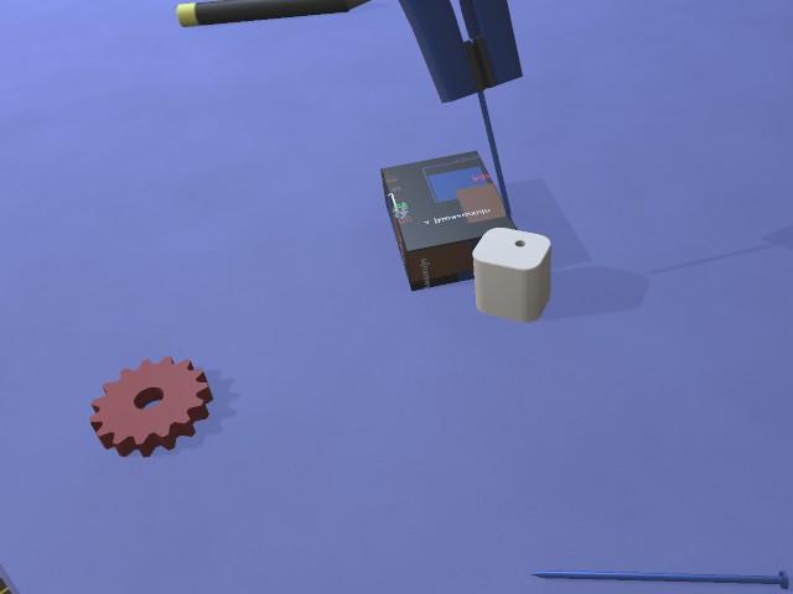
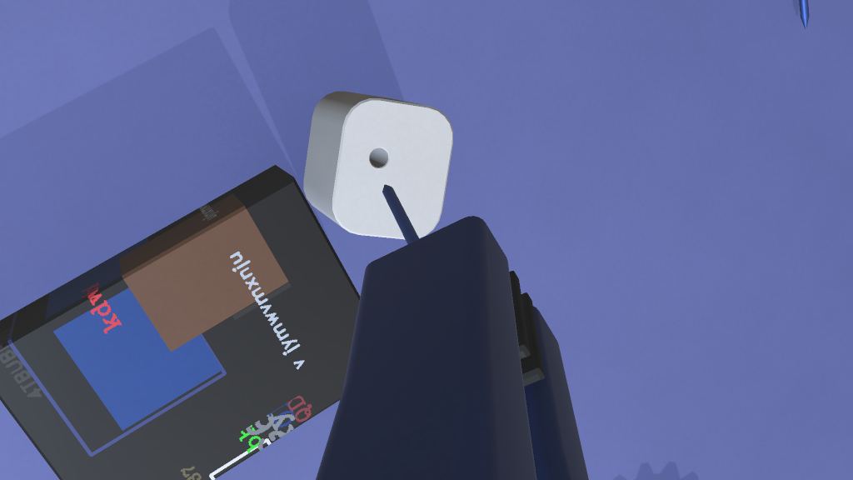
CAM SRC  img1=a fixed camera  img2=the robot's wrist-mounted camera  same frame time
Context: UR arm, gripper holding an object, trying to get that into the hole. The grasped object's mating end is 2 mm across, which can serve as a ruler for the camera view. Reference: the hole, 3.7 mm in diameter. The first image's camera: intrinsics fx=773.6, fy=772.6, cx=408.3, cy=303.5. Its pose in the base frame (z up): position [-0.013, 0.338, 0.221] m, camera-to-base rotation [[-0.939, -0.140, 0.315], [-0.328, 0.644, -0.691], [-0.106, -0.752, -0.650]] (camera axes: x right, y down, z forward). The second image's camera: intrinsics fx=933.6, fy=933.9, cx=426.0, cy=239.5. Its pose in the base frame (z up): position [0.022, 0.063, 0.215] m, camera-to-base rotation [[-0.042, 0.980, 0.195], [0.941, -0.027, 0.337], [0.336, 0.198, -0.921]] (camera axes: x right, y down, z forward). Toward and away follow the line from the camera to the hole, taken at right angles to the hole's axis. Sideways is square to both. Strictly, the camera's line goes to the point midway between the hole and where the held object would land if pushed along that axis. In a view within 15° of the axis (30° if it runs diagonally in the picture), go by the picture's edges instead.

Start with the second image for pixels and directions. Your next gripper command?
Tilt the object's rear end 14° up in the image, pivoting on its tip. Shift the object 4 mm up in the image. Then guide it straight in.
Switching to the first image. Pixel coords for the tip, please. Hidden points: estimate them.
(510, 221)
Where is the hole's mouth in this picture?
(520, 243)
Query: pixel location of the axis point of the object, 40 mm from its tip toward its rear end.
(486, 116)
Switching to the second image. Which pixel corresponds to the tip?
(385, 185)
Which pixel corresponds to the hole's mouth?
(379, 157)
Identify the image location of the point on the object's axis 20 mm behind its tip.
(407, 229)
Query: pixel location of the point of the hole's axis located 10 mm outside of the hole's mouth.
(395, 164)
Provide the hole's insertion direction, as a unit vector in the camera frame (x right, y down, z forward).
[-0.34, -0.20, 0.92]
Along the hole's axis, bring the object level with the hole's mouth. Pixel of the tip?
(371, 178)
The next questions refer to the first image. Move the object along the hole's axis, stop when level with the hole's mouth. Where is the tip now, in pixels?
(510, 240)
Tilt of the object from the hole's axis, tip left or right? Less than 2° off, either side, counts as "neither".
right
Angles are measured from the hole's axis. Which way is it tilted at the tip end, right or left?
right
